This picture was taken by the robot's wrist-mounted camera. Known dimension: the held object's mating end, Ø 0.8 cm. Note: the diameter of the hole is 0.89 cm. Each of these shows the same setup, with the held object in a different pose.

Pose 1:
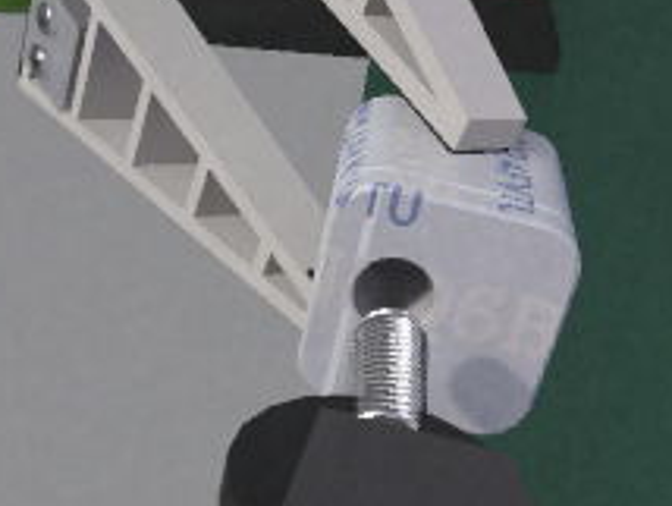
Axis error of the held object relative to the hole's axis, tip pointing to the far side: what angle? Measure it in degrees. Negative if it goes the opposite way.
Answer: 0

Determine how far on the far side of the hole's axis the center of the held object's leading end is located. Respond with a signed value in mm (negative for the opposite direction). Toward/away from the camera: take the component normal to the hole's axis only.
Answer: 0.0
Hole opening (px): (393, 297)
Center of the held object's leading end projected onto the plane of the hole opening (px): (393, 297)
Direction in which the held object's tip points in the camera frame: [0.03, -0.58, 0.81]
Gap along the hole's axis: 9.6 mm

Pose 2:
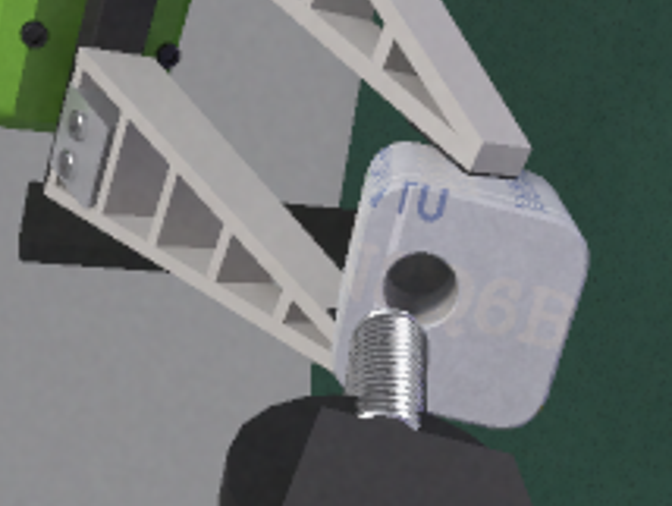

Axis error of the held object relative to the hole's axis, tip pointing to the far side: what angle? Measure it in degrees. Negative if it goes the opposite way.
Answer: -11

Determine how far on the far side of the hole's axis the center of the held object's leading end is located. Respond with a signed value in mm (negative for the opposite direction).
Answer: -1.3
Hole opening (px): (420, 290)
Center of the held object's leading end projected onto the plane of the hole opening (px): (390, 281)
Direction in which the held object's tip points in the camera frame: [0.03, -0.58, 0.81]
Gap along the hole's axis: 22.0 mm

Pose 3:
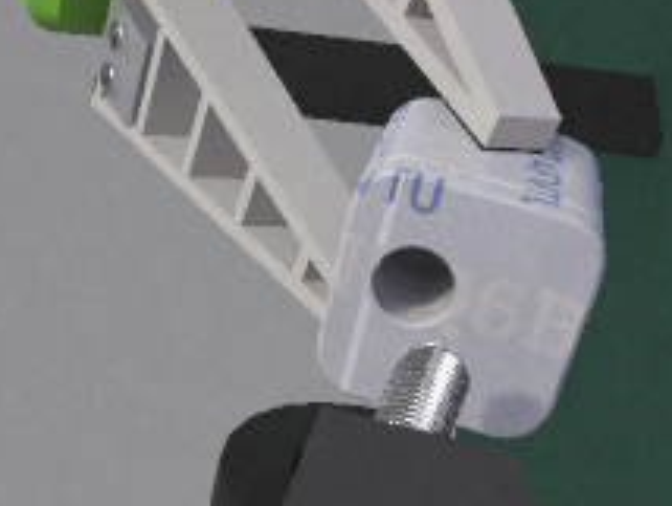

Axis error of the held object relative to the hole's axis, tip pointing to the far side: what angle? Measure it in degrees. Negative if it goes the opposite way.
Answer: 3

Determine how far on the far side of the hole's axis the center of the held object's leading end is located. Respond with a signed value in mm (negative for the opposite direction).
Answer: 5.2
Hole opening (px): (413, 287)
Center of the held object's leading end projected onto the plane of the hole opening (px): (442, 340)
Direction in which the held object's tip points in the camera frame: [0.21, -0.46, 0.86]
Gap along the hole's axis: 8.6 mm

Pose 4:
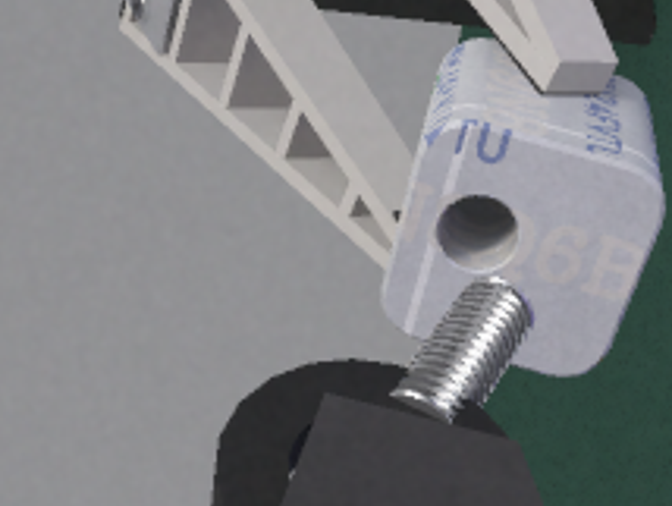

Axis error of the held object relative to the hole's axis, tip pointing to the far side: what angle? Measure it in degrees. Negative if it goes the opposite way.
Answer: -8

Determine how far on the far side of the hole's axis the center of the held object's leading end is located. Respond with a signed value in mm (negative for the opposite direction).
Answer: -0.8
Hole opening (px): (477, 234)
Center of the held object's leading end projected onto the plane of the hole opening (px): (505, 230)
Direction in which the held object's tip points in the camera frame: [0.43, -0.63, 0.65]
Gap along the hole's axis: 17.5 mm

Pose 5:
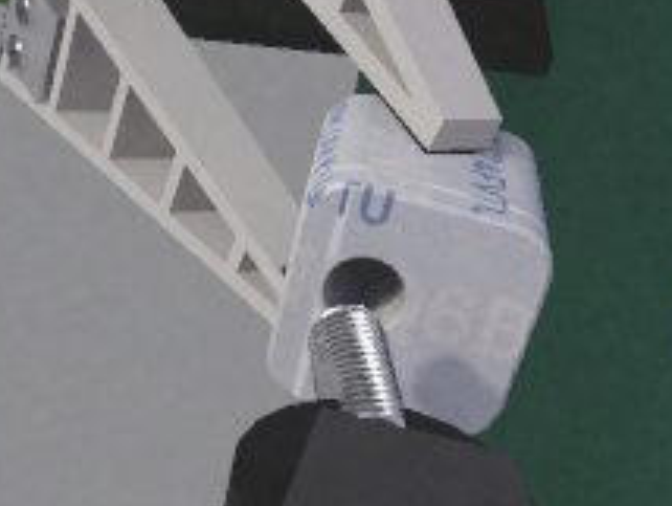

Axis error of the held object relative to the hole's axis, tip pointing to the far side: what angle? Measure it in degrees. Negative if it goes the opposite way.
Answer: -1

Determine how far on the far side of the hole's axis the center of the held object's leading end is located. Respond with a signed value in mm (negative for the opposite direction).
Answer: -0.2
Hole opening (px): (364, 296)
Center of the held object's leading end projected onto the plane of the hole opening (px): (352, 293)
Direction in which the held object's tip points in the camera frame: [-0.15, -0.61, 0.78]
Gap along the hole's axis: 9.5 mm

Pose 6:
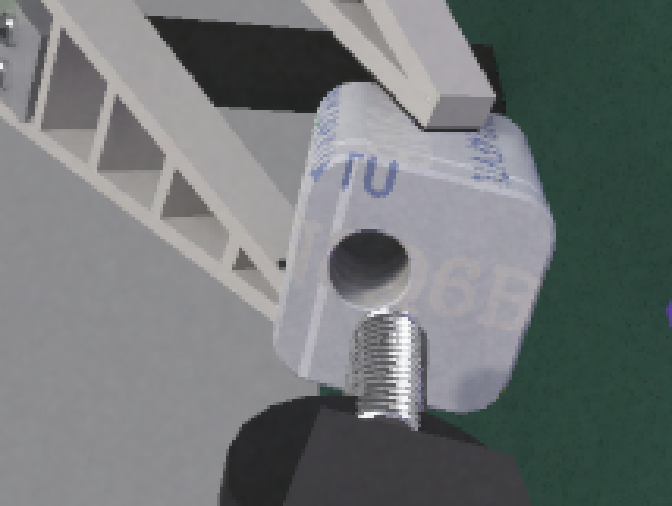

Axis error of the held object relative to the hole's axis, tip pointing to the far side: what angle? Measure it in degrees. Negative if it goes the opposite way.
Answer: -3

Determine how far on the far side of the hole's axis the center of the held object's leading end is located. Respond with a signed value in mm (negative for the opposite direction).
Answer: 2.8
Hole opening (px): (369, 270)
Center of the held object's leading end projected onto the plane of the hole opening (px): (389, 295)
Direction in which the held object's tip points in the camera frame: [0.03, -0.58, 0.81]
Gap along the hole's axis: 11.1 mm
